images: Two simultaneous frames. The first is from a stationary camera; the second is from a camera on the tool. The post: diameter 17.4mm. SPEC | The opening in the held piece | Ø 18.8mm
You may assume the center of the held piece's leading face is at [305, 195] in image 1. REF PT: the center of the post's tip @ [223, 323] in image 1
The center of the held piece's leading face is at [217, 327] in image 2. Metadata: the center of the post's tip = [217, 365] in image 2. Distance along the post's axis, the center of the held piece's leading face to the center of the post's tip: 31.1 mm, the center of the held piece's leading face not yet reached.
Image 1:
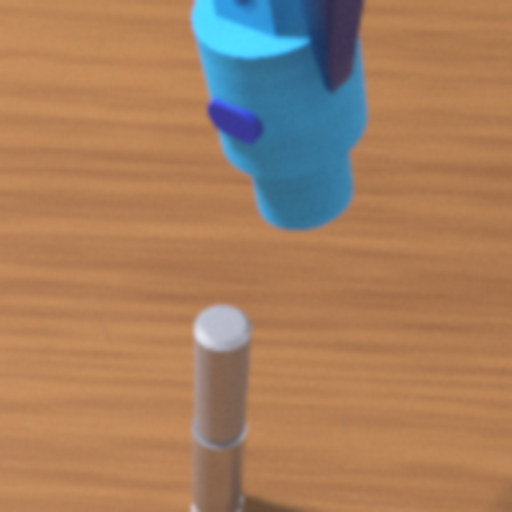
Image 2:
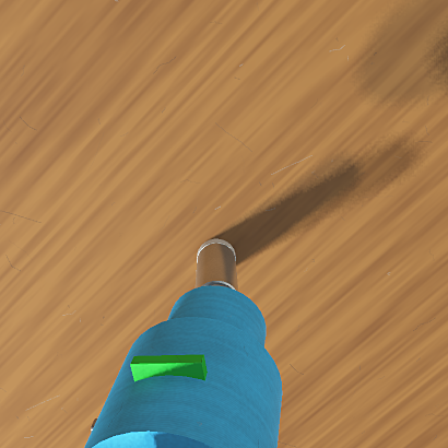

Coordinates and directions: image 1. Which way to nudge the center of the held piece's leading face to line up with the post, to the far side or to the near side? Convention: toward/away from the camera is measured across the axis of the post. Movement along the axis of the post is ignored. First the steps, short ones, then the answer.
Image 1: leading end at [305, 195], post at [223, 323]
Image 2: leading end at [217, 327], post at [217, 365]
Let g be the gap along the axis, d the offset away from image 1's camera, and s the offset to the right in image 1
s ≈ 21.1 mm
In image 1 it looks 35.5 mm out along the axis: 0.65 g + 0.76 d - 0.03 s = 35.5
In image 2 it looks -10.4 mm out along the axis: 0.5 g - 0.62 d - 0.61 s = -10.4
Solving: g = 31.0 mm, d = 21.0 mm
Answer: Near side
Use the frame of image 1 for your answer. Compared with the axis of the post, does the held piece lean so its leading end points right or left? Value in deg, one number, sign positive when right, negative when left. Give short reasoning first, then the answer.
Leading end at [305, 195]
50 mm back along its center line: [278, 40]
If it were straight, that would be at [323, 39]
The difference has a component of 44.0 px left
At about 4.1 px/mm, that's 44.0 / 4.1 = 10.7 mm
Its back end leans asin(10.7 / 50) = 12° that way, so its leading end points right
Answer: +12
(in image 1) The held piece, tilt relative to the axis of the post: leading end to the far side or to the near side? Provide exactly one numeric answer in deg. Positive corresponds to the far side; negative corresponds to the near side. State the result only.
-1
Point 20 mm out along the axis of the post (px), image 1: [224, 276]
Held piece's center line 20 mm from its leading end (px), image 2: [204, 373]
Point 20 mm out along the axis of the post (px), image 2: [217, 398]
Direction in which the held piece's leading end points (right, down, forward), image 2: [0.17, -0.43, 0.88]
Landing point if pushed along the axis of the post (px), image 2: [216, 283]
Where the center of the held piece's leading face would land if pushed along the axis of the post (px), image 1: [296, 273]
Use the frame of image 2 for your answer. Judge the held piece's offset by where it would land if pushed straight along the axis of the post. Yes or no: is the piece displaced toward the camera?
Yes
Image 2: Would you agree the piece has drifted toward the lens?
Yes
